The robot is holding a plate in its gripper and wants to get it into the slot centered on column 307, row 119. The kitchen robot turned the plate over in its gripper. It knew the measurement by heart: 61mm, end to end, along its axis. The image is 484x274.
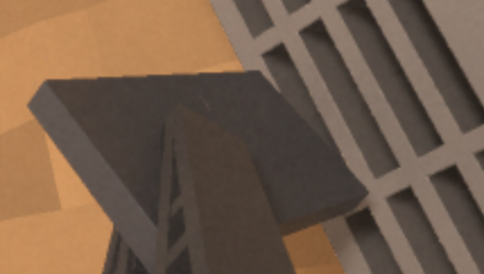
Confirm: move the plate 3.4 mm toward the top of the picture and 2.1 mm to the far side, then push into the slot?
Not yet. Twist the plate 17° clockwise, as seen from its back end. Then make that move, and push it straight in.
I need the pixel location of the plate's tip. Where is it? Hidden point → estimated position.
(304, 138)
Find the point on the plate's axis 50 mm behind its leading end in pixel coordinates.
(148, 167)
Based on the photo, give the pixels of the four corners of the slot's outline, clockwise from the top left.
(260, 55), (282, 41), (357, 188), (334, 200)
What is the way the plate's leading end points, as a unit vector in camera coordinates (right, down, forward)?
[0.57, 0.00, 0.82]
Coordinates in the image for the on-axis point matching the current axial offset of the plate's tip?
(291, 123)
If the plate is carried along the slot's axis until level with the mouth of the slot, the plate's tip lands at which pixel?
(320, 134)
